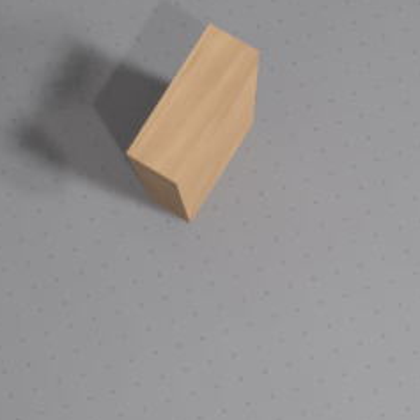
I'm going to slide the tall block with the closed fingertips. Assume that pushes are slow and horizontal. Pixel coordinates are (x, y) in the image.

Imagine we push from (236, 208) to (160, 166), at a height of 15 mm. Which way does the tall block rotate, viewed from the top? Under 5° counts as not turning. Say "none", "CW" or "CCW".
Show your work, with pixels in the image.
In the image, it goes mostly left.
The center of mass is at (198, 136). Projected to the push's height, it's at (201, 152).
The push's line passes below the center of mass.
Pushing left, below the center of mass, turns it clockwise.
Answer: CW
